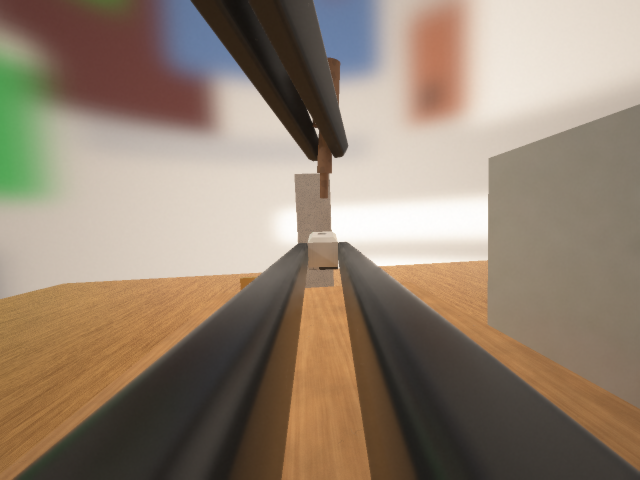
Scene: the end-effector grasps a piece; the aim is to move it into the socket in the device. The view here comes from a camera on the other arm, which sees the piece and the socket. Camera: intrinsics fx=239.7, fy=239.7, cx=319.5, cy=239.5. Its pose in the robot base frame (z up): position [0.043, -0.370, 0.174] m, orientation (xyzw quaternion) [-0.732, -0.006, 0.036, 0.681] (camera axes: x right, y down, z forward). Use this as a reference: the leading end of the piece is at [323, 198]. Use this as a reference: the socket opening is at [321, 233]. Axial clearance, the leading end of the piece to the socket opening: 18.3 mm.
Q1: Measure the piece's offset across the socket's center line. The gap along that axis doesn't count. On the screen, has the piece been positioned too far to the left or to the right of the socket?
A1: It has been positioned too far to the right.
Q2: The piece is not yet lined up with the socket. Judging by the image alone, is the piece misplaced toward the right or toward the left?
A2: Toward the right
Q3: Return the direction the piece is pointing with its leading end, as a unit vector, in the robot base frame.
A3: [-0.07, 0.20, -0.98]
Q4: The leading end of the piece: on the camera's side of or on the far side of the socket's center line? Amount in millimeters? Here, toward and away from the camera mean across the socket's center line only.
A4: Hard to tell from this view: somewhere between 10.0 mm to the camera's side and 1.0 mm to the far side. A closer look or another angle would help.
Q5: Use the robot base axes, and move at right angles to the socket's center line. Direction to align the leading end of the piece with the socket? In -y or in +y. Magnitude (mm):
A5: Can't tell exactly from this view: probably between 2.0 mm -y and 9.0 mm +y. A closer look or another angle would help.
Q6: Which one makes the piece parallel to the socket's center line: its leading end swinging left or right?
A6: Right
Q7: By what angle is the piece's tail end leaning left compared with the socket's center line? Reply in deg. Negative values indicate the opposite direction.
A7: -3
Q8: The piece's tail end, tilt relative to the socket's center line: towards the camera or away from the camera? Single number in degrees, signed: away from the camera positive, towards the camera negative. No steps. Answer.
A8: -1
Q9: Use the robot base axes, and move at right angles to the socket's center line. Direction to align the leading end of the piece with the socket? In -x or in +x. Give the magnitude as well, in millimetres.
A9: 1.6 mm -x
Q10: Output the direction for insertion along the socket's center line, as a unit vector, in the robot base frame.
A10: [-0.02, 0.18, -0.98]
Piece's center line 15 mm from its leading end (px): [324, 166]
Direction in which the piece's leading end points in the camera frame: [-0.02, 0.96, 0.28]
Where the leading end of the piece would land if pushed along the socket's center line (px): [324, 234]
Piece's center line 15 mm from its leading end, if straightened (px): [323, 166]
